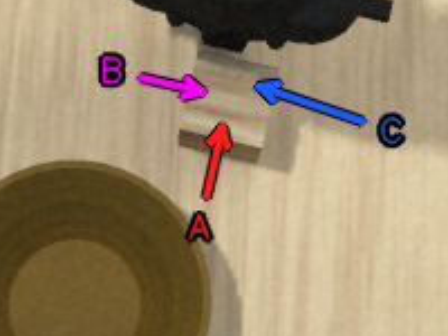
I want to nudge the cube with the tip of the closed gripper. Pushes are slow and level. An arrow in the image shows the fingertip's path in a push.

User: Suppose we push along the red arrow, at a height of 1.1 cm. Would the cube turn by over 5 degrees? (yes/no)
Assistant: no
